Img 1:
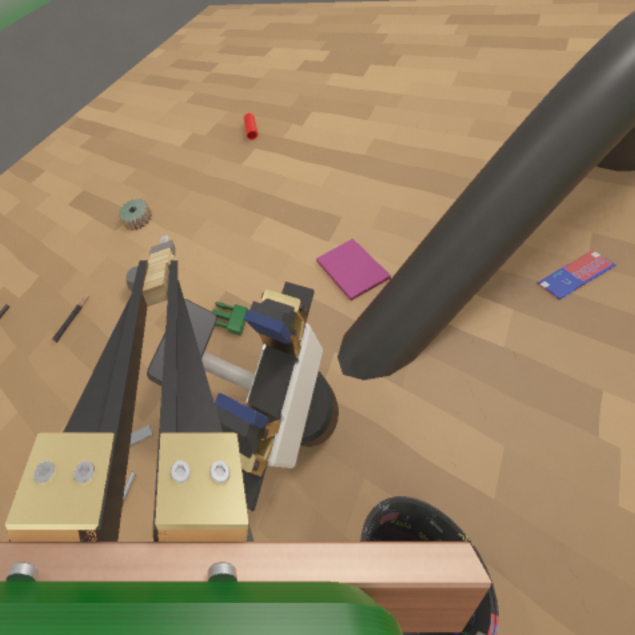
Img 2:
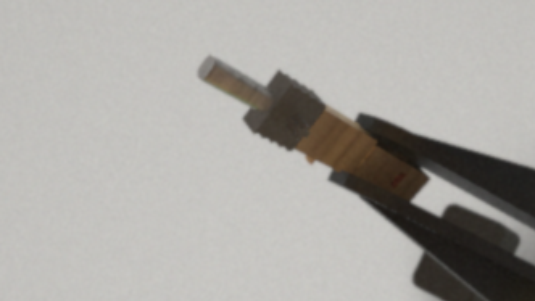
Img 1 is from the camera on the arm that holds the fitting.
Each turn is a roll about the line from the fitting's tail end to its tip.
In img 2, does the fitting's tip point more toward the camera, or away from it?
Toward

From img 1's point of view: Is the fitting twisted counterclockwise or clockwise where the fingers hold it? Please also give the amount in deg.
20° counterclockwise

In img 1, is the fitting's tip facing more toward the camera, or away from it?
Away

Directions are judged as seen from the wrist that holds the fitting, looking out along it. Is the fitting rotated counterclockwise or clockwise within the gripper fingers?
Counterclockwise
